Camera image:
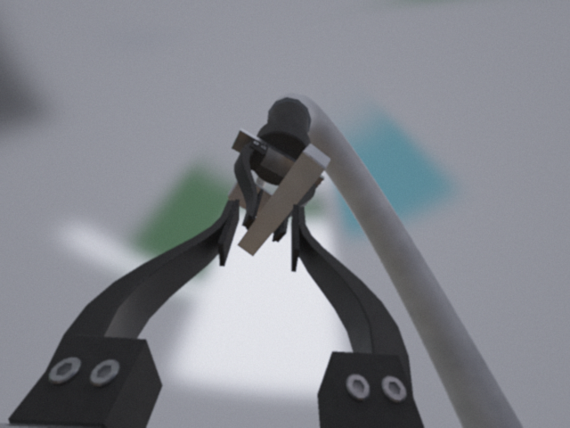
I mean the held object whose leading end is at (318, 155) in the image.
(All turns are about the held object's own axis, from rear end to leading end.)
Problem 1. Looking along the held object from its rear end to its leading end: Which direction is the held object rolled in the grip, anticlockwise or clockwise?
anticlockwise
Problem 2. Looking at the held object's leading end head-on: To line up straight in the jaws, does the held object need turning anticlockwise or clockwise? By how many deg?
anticlockwise, 16°
